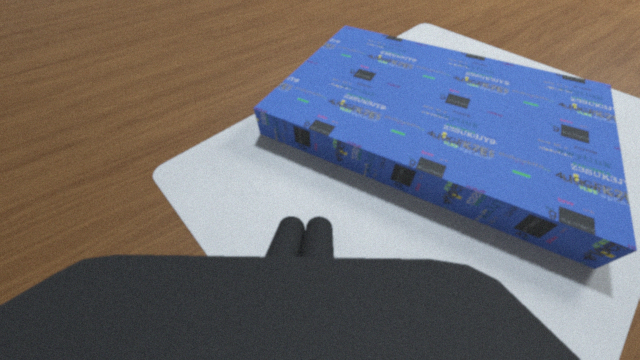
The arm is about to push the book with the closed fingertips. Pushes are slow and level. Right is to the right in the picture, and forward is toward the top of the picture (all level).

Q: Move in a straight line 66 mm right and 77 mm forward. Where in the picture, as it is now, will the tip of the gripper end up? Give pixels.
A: (409, 124)

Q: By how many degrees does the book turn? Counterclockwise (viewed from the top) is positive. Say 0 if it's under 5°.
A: 0

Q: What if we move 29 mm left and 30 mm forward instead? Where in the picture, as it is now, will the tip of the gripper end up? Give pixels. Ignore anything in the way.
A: (254, 182)

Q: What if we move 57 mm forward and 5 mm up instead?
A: (308, 142)

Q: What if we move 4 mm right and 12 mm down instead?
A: (313, 242)
